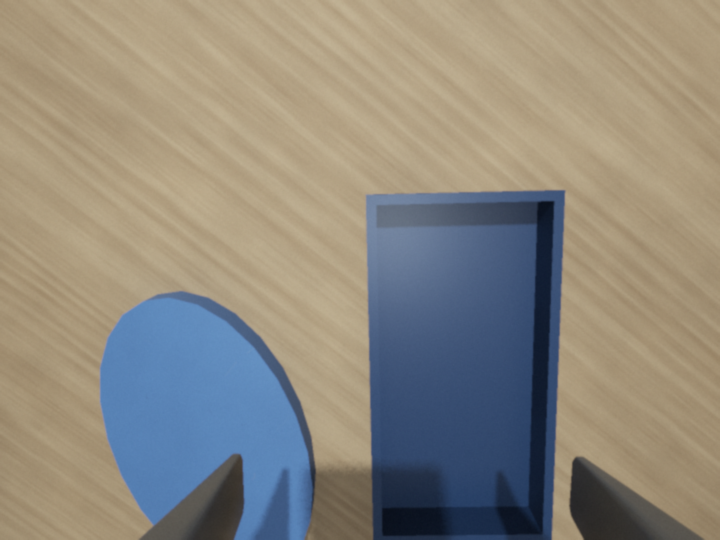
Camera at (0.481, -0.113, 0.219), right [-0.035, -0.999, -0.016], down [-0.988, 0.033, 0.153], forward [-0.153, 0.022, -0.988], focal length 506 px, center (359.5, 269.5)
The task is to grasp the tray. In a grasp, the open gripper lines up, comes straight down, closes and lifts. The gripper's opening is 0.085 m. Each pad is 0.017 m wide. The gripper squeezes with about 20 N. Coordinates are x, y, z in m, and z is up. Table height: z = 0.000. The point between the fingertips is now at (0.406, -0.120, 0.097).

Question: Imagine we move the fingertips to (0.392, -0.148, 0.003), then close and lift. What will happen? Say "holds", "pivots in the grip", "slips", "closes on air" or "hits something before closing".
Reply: holds

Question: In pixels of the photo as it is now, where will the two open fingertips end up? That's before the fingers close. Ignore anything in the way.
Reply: (358, 390) and (549, 391)
